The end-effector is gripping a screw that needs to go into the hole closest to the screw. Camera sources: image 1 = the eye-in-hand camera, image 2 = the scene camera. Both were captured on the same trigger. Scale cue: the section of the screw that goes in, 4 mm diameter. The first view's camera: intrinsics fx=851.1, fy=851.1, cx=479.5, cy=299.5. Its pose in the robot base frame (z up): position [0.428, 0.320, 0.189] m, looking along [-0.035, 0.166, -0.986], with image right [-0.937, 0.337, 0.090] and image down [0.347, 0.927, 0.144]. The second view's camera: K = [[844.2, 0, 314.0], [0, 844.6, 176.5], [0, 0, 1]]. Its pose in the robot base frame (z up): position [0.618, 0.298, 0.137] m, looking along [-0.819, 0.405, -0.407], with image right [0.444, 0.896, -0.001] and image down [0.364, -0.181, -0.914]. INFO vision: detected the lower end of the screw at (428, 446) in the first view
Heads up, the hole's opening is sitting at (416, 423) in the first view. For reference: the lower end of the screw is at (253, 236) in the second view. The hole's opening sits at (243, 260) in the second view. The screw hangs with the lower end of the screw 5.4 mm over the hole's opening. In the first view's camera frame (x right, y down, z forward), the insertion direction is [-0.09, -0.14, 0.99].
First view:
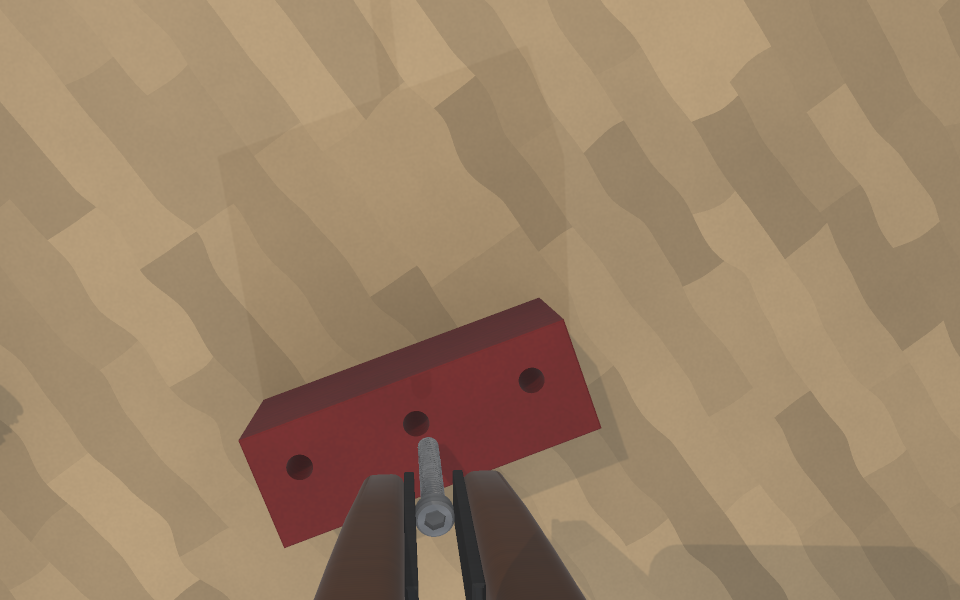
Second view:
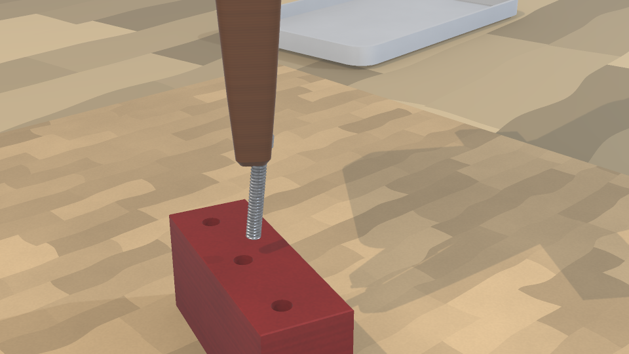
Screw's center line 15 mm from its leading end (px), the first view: (431, 482)
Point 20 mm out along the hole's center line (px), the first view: (418, 457)
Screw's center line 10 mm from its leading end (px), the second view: (256, 201)
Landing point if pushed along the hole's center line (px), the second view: (253, 255)
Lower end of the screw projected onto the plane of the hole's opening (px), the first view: (427, 437)
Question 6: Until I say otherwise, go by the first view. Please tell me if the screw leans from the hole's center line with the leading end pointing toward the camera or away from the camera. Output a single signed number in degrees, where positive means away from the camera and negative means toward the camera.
-6
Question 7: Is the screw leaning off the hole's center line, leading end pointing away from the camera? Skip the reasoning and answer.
No
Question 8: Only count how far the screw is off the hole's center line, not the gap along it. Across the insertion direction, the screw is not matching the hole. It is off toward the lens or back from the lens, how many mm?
Back from the lens, 3 mm.
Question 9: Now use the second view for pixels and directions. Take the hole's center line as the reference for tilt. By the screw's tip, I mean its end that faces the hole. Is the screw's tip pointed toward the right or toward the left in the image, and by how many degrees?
Toward the left, 6°
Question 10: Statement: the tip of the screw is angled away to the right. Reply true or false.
false
